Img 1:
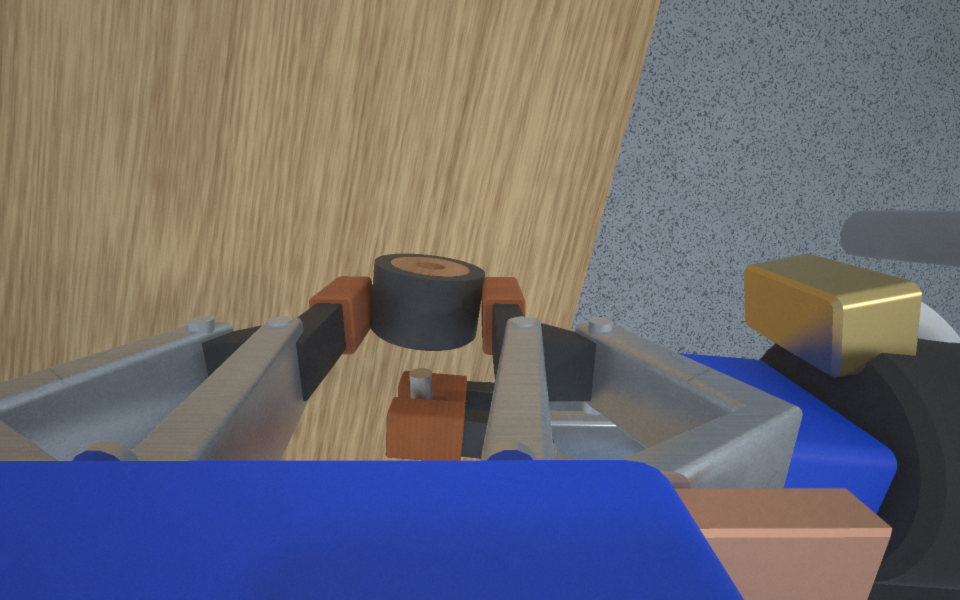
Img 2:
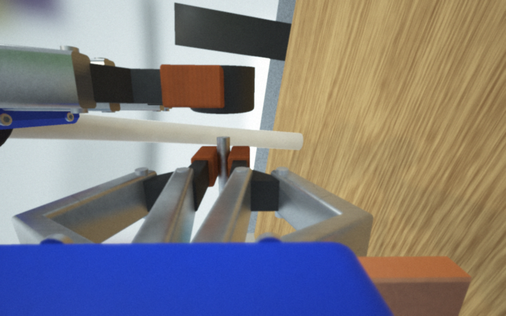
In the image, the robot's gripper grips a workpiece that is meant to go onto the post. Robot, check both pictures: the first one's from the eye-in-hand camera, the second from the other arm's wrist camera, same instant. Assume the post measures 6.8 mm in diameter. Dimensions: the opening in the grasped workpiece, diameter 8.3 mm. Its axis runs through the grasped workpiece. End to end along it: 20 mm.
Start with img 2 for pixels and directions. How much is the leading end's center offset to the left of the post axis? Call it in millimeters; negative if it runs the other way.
-0.3

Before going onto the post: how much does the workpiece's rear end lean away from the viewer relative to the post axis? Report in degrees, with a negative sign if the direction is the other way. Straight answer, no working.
-8

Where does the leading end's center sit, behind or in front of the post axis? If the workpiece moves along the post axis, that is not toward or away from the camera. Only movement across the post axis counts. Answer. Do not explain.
In front

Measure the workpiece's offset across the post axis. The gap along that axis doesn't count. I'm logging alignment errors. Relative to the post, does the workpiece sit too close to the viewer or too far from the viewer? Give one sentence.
It sits too close to the viewer.

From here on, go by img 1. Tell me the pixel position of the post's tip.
[420, 373]

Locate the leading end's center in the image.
[423, 330]

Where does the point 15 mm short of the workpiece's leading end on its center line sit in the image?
[429, 281]

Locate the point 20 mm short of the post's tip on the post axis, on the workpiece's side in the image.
[418, 311]

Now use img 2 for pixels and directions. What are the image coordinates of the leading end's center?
[223, 109]

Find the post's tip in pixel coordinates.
[223, 137]

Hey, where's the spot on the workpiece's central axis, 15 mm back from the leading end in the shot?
[222, 77]

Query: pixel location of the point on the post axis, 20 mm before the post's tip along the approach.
[222, 97]

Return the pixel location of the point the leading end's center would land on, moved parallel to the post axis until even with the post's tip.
[223, 137]

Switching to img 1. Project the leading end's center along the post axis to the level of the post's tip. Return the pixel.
[425, 372]

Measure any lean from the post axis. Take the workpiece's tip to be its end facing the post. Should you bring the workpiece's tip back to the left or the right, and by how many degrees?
The right, 8°

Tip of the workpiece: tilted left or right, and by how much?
Left by 8°
